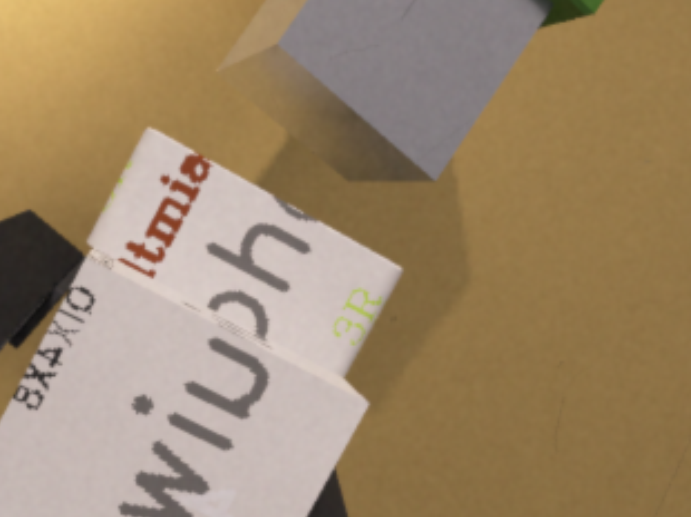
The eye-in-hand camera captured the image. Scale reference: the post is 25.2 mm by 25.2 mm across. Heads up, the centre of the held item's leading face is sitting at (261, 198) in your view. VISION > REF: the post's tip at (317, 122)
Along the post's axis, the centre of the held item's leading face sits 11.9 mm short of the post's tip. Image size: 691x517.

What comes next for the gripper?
Swing the held item's rear end 6° left and 7° towards the camera, pivoting on its leading end. Roll it 9° clockwise, as seen from its rear end. Move the held item 2.2 mm towards the camera. Then slide it straight on.
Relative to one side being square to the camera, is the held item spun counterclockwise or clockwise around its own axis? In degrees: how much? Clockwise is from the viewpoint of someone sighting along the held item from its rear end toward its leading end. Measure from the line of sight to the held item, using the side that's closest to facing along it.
8° clockwise
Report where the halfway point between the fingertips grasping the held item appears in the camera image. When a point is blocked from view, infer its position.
(167, 365)
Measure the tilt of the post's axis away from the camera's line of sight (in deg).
74
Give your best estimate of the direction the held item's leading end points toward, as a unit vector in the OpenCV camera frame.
[0.48, -0.88, -0.06]
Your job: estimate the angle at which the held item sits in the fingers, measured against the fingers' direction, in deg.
79
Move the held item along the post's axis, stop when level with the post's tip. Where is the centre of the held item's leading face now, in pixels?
(312, 124)
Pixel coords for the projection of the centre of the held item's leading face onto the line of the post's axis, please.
(266, 198)
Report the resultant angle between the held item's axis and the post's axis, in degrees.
9
